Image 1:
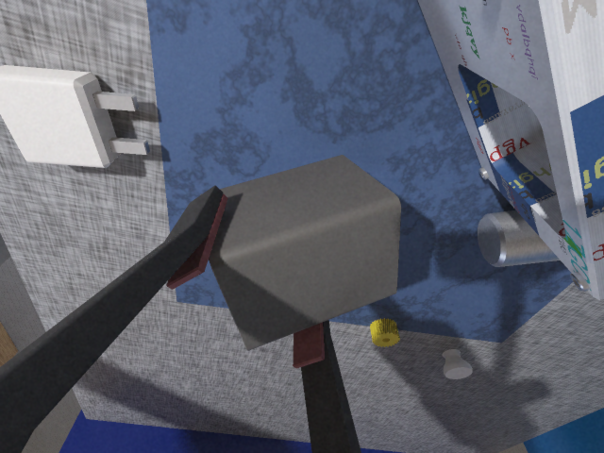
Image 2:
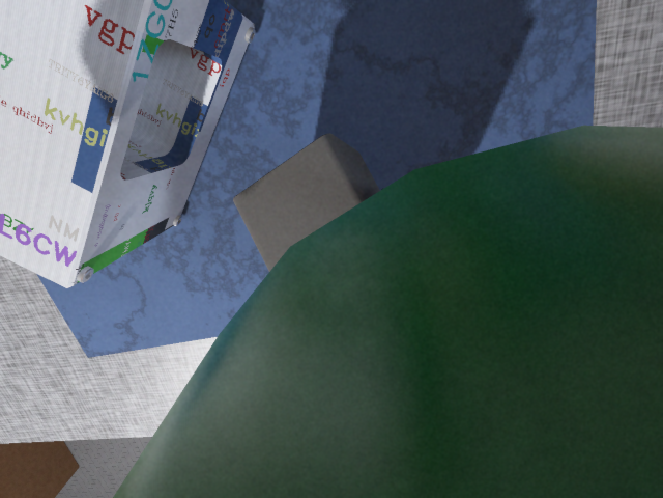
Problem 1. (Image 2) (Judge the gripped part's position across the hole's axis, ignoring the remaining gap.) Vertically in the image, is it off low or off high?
High
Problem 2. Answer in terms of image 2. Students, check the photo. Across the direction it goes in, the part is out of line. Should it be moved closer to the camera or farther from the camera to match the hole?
Closer
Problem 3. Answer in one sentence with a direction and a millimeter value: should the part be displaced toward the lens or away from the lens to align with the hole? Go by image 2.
It should be displaced 2 mm toward the lens.
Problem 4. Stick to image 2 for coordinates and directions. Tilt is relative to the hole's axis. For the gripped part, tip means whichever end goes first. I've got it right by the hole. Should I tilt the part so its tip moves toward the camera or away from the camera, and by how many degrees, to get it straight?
Tip toward the camera, 15°
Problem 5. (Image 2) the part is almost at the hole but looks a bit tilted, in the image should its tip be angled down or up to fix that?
its tip should be angled down.
